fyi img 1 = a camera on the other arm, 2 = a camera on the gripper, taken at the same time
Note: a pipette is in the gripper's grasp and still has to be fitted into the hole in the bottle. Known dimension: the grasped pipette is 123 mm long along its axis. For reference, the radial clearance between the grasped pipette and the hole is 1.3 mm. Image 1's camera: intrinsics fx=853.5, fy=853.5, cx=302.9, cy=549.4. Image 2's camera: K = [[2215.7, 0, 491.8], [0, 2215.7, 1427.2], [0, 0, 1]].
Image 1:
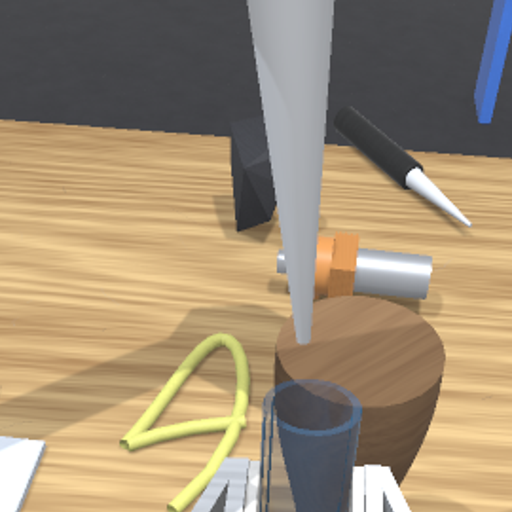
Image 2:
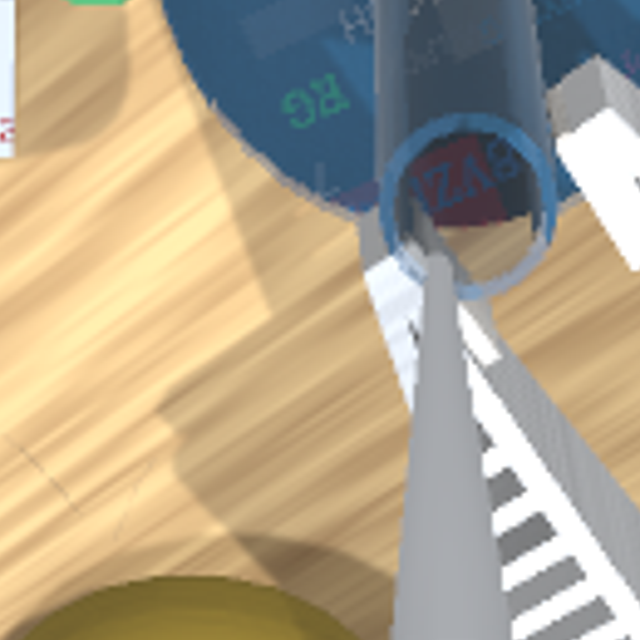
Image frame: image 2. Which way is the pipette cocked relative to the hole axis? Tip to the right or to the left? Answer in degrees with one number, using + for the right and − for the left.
1
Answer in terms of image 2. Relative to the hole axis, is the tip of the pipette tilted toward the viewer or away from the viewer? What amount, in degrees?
Toward, 10°
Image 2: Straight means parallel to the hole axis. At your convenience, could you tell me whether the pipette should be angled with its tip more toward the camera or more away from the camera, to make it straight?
Away
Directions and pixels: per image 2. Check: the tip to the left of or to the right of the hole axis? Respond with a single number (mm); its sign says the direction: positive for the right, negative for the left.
-3
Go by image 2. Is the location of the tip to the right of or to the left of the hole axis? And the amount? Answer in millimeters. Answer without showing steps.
Left, 3 mm
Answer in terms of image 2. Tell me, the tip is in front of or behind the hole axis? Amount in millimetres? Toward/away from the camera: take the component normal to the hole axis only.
In front, 1 mm
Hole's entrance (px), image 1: (312, 406)
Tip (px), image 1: (303, 340)
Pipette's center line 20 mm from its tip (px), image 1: (299, 217)
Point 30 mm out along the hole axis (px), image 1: (330, 219)
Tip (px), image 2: (438, 263)
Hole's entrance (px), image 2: (468, 209)
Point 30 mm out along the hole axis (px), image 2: (482, 386)
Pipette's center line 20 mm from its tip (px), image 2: (444, 425)
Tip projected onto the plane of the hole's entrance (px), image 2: (434, 205)
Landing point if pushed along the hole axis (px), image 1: (298, 398)
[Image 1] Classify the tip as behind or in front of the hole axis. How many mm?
Behind, 2 mm
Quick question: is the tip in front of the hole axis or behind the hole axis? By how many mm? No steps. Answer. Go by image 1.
Behind, 2 mm
